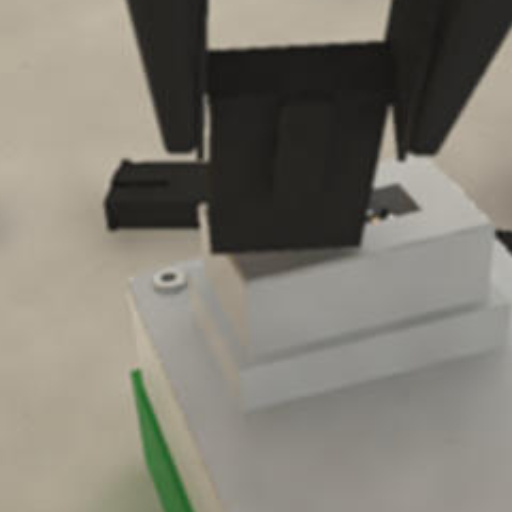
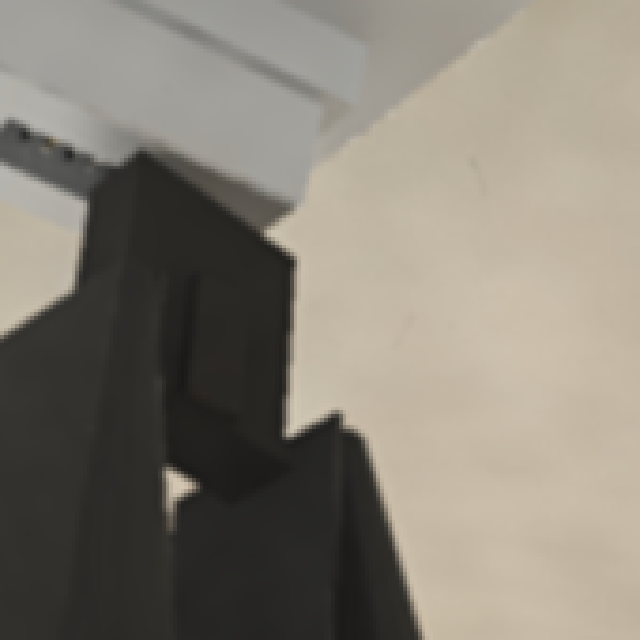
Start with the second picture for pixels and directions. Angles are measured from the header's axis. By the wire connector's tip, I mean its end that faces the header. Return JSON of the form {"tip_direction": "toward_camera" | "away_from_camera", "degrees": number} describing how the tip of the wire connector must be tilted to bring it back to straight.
{"tip_direction": "toward_camera", "degrees": 17}
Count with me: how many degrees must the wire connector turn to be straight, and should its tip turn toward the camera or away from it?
17 degrees, toward the camera.
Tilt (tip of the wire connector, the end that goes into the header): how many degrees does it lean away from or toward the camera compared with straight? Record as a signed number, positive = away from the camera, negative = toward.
17°
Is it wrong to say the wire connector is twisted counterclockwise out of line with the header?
Yes
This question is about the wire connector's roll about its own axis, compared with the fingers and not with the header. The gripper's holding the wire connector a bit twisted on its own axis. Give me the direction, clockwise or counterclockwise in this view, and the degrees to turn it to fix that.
Clockwise, 5°
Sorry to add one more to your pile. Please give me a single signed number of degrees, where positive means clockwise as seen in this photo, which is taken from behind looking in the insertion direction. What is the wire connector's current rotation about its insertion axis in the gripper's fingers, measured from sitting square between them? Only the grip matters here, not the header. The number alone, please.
-5
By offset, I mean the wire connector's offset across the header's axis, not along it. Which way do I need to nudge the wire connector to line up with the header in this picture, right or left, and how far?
Left, 9 mm
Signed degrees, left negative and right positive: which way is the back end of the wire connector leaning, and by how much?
+4°
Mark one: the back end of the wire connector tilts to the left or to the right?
right
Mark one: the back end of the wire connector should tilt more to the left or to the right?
left
